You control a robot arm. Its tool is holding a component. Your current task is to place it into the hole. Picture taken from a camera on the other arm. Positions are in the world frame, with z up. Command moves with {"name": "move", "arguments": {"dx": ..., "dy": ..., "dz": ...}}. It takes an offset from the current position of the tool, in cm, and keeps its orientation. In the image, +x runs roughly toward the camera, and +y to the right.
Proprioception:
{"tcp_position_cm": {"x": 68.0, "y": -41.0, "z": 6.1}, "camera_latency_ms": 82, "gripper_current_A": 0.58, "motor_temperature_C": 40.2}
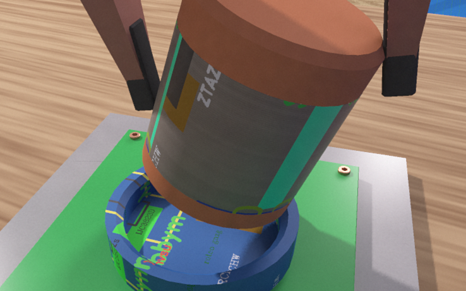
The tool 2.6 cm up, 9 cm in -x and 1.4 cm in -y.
{"name": "move", "arguments": {"dx": -9.0, "dy": -1.4, "dz": 2.6}}
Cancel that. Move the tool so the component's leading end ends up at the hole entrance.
{"name": "move", "arguments": {"dx": 0.2, "dy": -0.5, "dz": -1.2}}
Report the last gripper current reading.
0.58 A
